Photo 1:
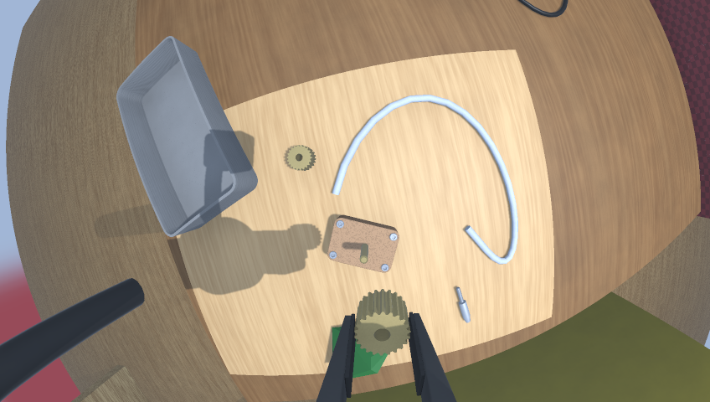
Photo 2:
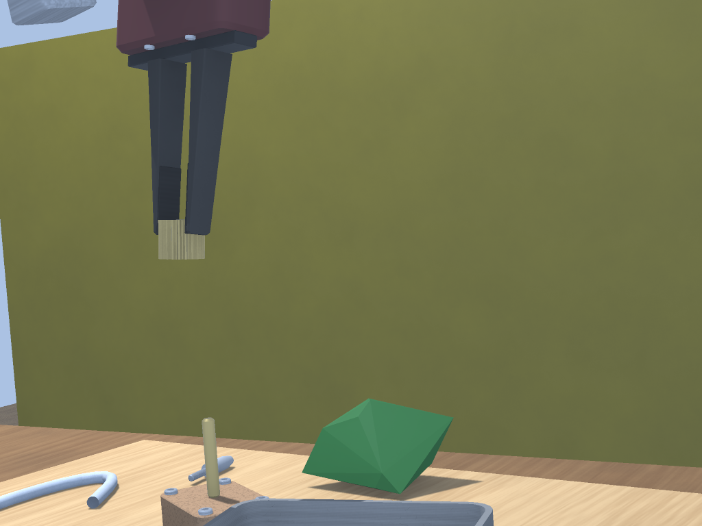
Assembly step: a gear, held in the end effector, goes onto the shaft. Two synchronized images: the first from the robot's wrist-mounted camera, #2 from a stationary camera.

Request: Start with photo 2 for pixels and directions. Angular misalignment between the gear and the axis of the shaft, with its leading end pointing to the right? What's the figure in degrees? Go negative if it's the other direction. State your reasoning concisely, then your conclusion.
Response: Leading end at [181, 258]
10 mm back along its center line: [181, 238]
If it were straight, that would be at [180, 238]
The difference has a component of 1.5 px to the right
At about 2.09 px/mm, that's 1.5 / 2.09 = 0.7 mm
Its tail end leans asin(0.7 / 10) = 4° that way, so its leading end points to the left
So: -4
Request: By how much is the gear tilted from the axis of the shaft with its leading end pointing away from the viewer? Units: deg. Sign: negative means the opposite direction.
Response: -1
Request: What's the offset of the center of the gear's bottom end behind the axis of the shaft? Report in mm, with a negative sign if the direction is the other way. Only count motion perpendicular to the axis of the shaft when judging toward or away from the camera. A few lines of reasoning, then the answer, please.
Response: Photo 2: leading end at [181, 258], shaft at [207, 418]
Photo 1: leading end at [382, 310], shaft at [363, 260]
Let g be the gap along the axis, d the offset away from photo 2's camera, and s the offset to the right in photo 2
s ≈ -6.4 mm
In photo 2 it looks 77.8 mm out along the axis: 0.98 g + 0.18 d = 77.8
In photo 1 it looks 10.3 mm across the axis (right is positive): 0.87 d - 0.49 s = 10.3
Solving: g = 77.9 mm, d = 8.2 mm
So: 8.2
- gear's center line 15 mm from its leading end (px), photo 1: [382, 329]
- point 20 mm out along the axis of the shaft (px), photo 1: [363, 269]
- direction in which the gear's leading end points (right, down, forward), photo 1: [0.10, -0.17, 0.98]
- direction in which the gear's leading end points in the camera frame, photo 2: [0.00, 1.00, 0.04]
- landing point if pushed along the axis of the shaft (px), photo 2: [194, 416]
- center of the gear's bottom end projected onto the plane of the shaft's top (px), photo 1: [378, 259]
